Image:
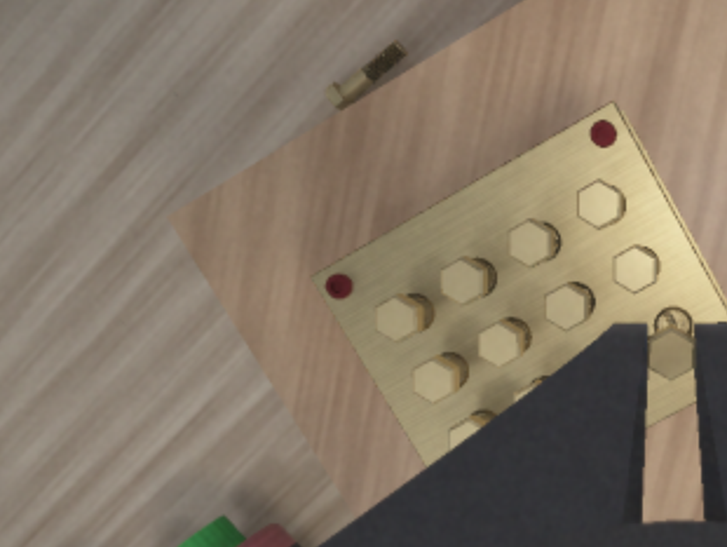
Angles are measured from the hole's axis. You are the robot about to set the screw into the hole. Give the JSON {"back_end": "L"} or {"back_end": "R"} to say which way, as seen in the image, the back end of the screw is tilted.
{"back_end": "R"}
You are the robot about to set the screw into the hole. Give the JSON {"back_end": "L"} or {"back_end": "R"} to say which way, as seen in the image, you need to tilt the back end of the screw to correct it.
{"back_end": "L"}
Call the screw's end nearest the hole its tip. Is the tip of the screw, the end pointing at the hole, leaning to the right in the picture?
No
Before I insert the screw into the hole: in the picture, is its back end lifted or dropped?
Dropped
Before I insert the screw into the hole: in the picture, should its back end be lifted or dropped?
Lifted
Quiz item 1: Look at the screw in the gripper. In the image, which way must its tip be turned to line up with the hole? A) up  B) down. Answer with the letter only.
B
